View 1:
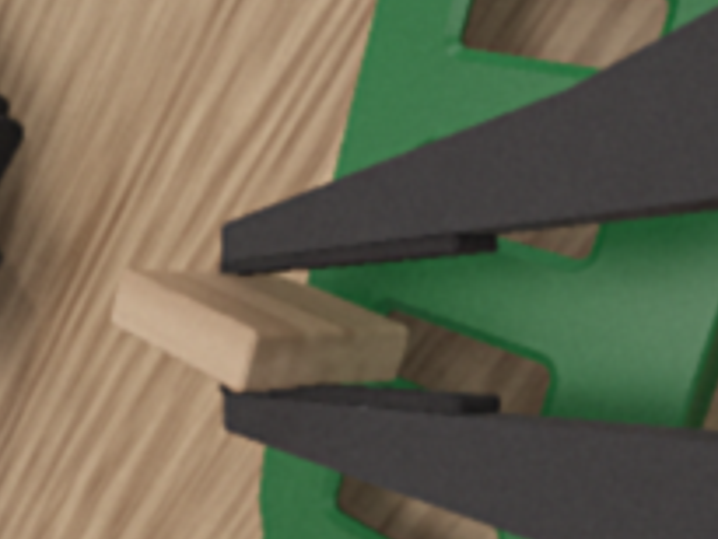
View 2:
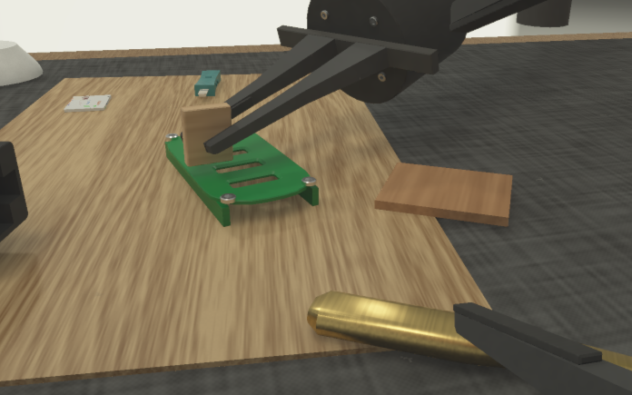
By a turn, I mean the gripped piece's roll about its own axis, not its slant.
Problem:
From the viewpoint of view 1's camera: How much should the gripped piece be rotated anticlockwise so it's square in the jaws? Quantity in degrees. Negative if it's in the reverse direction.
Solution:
21
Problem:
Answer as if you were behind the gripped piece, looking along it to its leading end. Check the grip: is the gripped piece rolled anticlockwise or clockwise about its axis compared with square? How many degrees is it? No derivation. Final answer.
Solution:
Clockwise, 21°
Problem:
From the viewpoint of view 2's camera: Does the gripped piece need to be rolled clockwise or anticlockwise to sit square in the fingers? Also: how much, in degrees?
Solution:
Anticlockwise, 21°
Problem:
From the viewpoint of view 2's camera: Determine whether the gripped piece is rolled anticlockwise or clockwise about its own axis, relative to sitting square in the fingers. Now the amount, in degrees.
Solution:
Clockwise, 21°
